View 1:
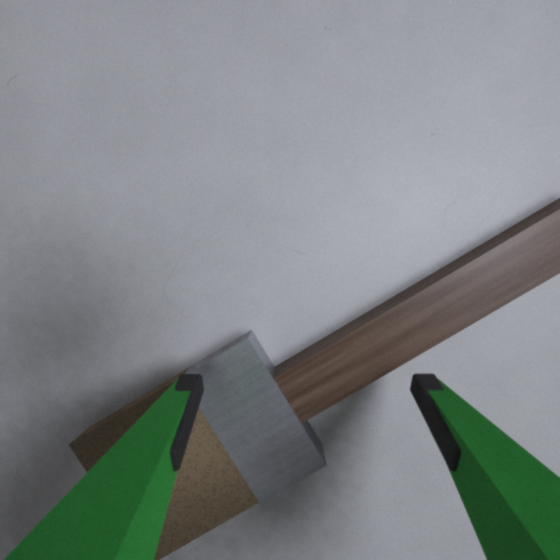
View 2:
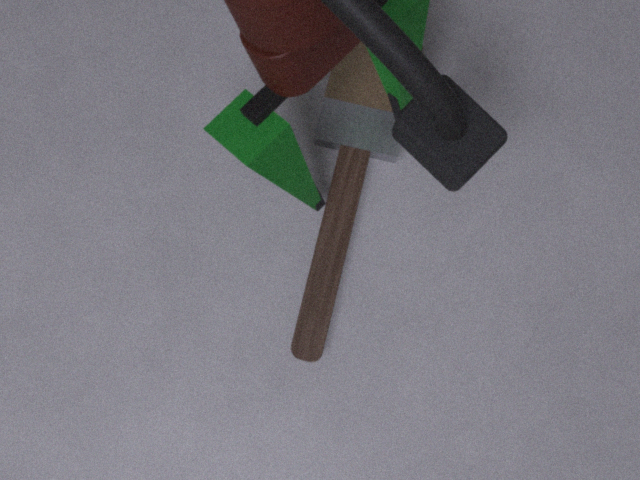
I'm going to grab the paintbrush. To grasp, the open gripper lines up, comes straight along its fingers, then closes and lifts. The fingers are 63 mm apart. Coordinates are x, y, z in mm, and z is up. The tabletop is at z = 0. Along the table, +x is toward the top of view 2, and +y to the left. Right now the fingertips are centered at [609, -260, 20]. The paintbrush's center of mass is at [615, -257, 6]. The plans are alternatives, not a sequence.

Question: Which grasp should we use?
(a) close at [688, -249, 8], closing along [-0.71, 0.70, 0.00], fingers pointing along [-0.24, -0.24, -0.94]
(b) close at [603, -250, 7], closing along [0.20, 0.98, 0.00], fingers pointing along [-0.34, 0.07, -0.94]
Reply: (b)
